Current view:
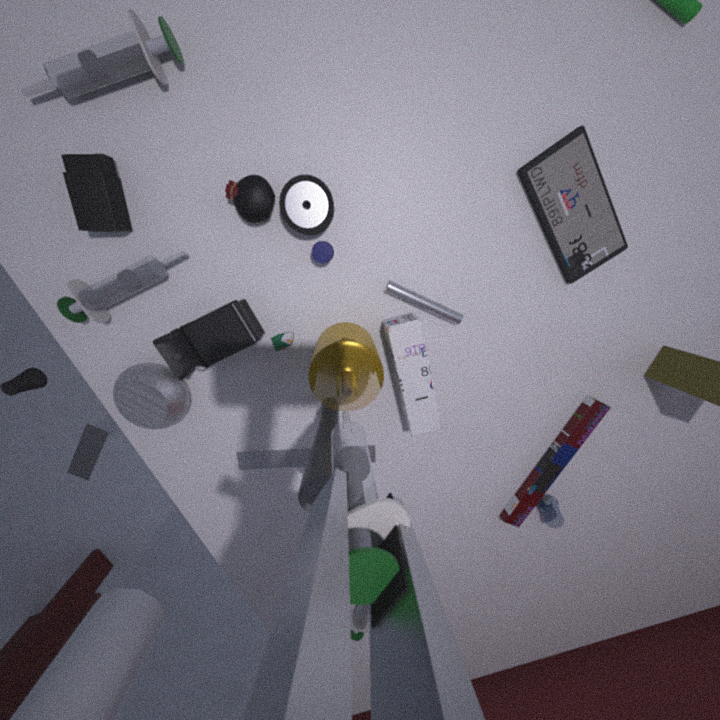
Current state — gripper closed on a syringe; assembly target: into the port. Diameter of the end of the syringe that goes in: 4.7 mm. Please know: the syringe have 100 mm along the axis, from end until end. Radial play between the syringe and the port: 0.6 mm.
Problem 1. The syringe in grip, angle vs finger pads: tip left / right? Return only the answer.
Left
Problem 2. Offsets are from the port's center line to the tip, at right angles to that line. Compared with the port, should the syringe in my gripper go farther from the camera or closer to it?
It should go closer to the camera.
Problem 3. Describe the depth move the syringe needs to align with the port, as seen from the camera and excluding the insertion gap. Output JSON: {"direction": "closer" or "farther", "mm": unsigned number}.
{"direction": "closer", "mm": 8.2}
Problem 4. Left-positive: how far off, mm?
1.2 mm
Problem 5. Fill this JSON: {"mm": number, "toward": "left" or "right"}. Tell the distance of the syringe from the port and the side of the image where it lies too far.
{"mm": 1.2, "toward": "left"}
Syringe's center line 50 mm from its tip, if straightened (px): [346, 468]
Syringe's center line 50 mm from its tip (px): [352, 468]
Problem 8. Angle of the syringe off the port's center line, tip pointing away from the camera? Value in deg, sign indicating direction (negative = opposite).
0
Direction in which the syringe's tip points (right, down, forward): [-0.09, -0.32, 0.94]
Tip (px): [345, 413]
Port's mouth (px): [347, 392]
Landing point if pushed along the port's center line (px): [345, 404]
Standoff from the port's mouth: 11.3 mm
